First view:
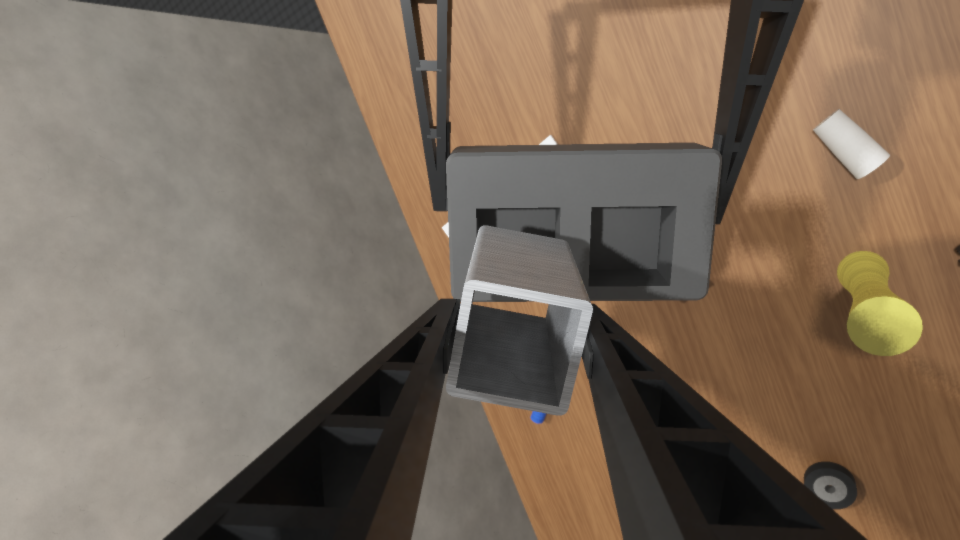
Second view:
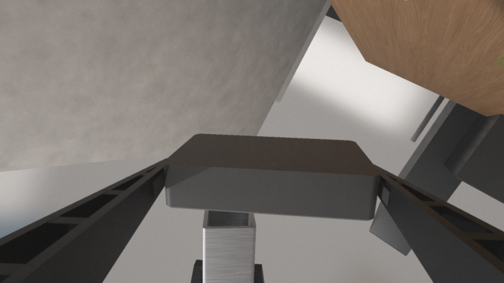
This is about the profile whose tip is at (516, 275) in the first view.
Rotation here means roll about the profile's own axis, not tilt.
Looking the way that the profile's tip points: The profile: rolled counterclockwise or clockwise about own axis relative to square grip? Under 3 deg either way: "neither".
clockwise

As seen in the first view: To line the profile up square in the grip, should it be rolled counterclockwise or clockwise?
counterclockwise

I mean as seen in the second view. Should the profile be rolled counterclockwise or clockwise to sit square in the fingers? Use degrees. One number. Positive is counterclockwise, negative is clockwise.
-9

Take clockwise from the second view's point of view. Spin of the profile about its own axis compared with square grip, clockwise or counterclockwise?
counterclockwise
